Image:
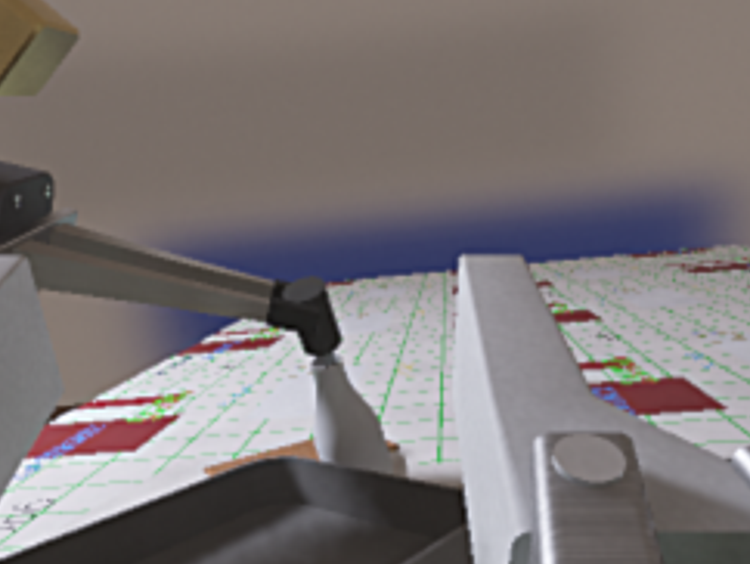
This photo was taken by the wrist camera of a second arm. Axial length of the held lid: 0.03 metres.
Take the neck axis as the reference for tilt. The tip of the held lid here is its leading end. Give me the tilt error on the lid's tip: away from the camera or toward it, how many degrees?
Away from the camera, 9°

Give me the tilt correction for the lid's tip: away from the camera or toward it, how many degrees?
Toward the camera, 9°
